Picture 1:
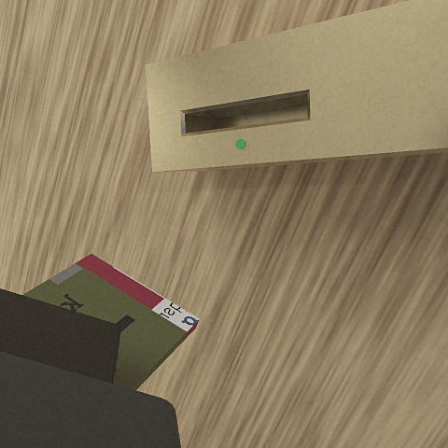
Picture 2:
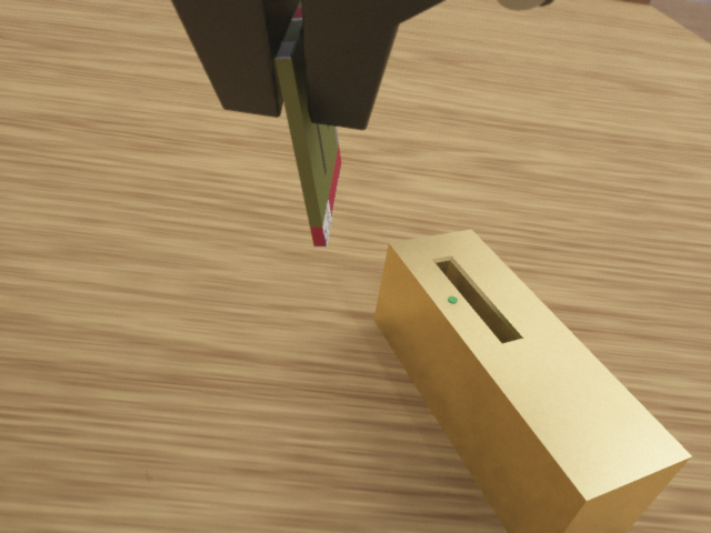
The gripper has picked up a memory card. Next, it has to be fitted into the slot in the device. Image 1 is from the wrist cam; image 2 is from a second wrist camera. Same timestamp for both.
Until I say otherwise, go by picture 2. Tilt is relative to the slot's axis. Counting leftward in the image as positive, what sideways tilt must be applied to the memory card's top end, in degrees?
-11°
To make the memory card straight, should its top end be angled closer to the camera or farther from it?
It should be angled farther from the camera.
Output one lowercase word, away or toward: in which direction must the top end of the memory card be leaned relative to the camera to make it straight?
away
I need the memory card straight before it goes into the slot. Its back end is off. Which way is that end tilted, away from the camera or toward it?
Toward the camera.
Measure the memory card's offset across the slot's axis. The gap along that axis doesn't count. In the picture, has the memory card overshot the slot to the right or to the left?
It has overshot to the left.
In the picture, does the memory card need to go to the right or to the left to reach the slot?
It needs to go to the right.
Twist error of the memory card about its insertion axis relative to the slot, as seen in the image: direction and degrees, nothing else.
clockwise 28°
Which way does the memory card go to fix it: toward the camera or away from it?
Away from the camera, 9.2 mm.
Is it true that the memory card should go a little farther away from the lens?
Yes
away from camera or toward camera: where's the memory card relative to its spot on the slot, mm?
toward camera, 9.2 mm
